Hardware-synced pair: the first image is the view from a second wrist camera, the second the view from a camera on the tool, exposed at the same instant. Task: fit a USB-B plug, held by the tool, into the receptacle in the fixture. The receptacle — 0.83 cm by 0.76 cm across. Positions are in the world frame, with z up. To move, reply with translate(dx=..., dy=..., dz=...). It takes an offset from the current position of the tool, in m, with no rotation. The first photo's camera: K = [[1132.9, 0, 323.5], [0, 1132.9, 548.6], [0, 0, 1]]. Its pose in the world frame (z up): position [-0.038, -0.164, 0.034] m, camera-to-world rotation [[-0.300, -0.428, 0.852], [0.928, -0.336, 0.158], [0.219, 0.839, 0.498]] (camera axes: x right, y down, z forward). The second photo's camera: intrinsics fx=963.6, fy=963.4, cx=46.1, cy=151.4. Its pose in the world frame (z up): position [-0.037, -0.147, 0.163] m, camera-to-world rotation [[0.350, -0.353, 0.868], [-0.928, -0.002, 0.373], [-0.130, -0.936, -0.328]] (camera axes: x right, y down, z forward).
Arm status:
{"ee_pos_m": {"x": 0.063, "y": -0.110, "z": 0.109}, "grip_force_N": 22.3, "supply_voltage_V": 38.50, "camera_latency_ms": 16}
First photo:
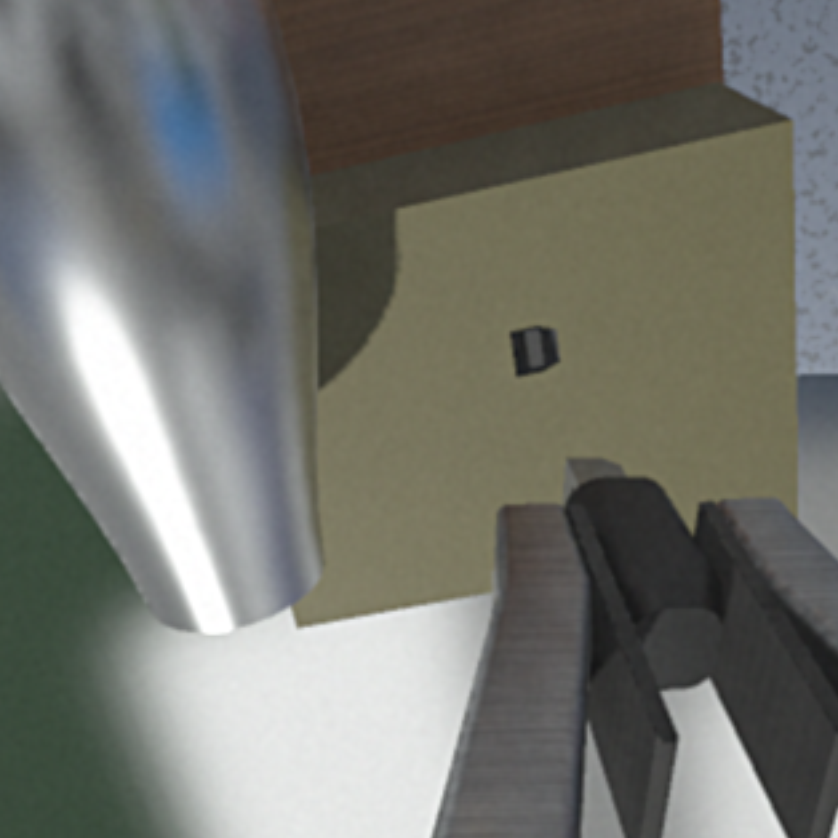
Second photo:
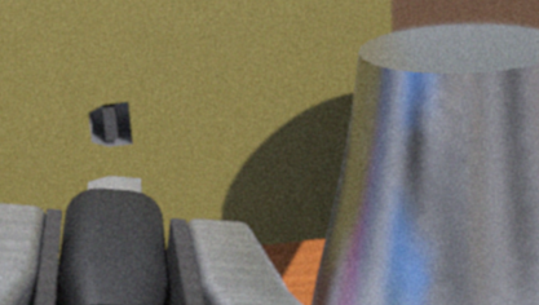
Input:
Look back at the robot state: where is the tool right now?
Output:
{"x": 0.063, "y": -0.110, "z": 0.109}
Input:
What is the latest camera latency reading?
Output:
16 ms
